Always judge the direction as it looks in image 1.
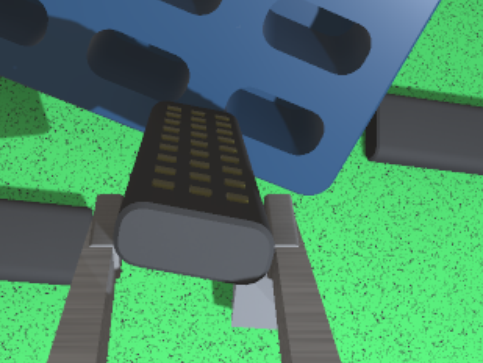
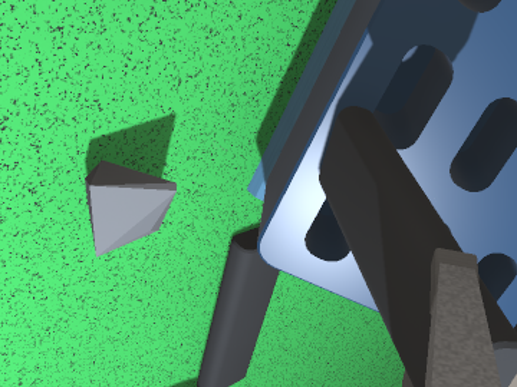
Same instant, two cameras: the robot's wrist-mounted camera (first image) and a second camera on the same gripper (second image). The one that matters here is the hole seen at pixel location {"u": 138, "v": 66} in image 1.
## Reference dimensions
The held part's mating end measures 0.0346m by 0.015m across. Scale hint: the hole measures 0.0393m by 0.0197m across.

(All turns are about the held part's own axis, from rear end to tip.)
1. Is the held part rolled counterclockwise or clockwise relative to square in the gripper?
clockwise
